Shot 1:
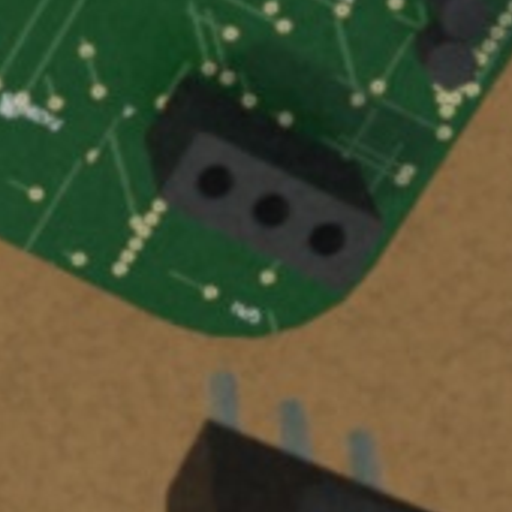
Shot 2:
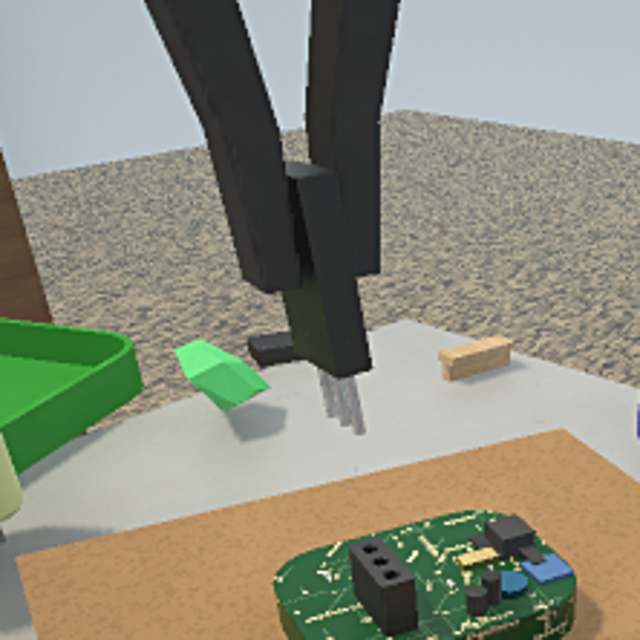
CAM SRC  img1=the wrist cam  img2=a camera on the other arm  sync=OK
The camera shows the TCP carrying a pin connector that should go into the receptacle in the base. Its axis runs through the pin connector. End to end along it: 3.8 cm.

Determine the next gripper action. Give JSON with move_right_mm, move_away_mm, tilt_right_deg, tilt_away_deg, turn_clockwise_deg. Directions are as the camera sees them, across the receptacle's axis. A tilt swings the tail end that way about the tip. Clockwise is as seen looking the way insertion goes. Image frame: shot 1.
{"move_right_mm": 3.3, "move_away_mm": -0.7, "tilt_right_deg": 5, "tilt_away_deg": 0, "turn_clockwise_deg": 5}
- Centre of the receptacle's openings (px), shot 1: [272, 212]
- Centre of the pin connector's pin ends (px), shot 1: [291, 412]
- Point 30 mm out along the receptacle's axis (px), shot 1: [345, 415]
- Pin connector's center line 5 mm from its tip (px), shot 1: [297, 454]
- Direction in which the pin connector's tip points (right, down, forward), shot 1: [0.09, -0.30, 0.95]
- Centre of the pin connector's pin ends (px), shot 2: [346, 424]
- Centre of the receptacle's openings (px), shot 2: [380, 560]
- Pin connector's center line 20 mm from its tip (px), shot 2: [320, 300]
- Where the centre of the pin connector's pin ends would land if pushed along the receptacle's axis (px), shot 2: [362, 560]
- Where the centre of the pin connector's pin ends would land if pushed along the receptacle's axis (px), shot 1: [234, 233]
